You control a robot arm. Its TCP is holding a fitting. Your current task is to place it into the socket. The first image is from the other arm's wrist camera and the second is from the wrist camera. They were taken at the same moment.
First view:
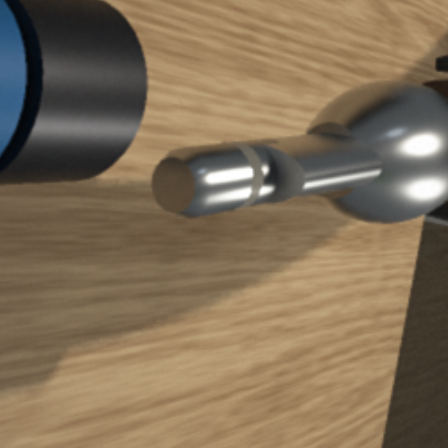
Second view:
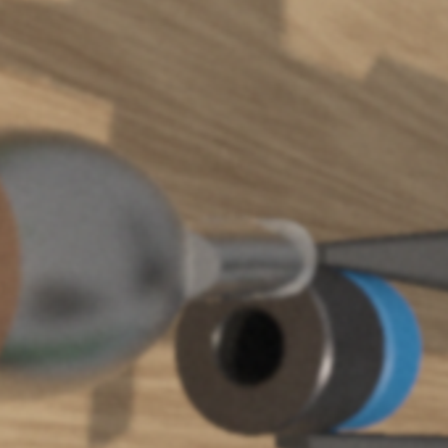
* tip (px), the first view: [172, 185]
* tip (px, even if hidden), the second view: [287, 257]
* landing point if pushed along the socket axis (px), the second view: [320, 262]
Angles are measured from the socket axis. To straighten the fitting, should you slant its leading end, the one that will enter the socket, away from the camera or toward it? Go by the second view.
toward
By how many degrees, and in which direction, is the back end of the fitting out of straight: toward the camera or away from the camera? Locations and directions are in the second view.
3.7°, toward the camera
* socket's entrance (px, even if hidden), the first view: [75, 87]
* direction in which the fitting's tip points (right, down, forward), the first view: [-0.48, 0.01, -0.88]
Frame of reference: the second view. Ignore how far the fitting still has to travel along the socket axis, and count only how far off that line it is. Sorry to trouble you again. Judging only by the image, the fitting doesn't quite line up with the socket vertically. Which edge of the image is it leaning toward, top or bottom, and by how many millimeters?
Top, 8.7 mm
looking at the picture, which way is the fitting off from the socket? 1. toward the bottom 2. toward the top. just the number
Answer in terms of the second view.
2
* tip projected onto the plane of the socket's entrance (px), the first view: [126, 187]
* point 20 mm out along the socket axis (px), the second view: [132, 342]
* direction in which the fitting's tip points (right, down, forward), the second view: [0.31, 0.00, 0.95]
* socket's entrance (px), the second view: [248, 346]
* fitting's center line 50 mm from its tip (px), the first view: [423, 145]
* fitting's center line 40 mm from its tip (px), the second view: [38, 262]
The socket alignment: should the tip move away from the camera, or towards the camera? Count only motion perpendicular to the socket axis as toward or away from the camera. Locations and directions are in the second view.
away
